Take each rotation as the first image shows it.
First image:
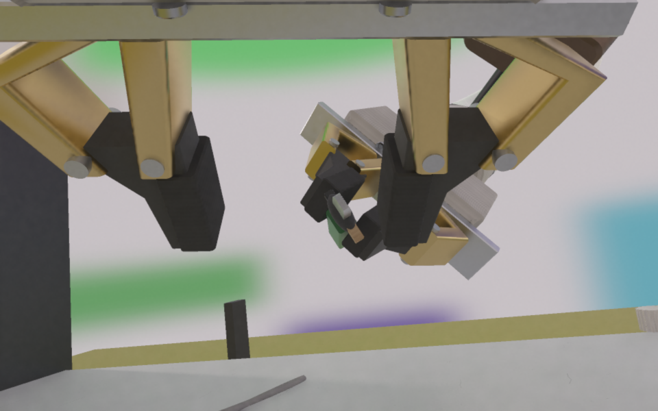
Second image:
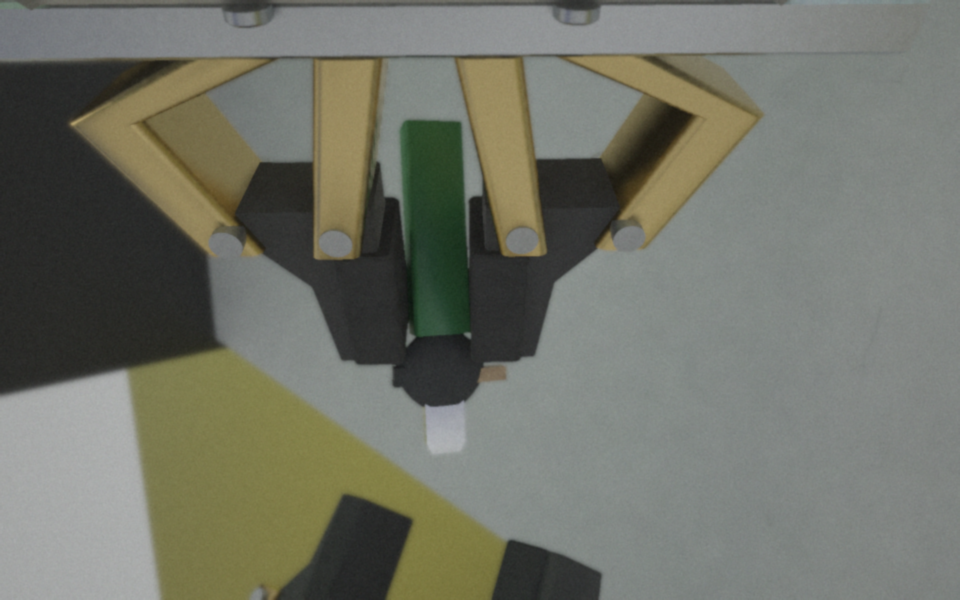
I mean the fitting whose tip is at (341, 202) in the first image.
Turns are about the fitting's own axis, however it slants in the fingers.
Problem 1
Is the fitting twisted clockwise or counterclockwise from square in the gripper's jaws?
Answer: Clockwise
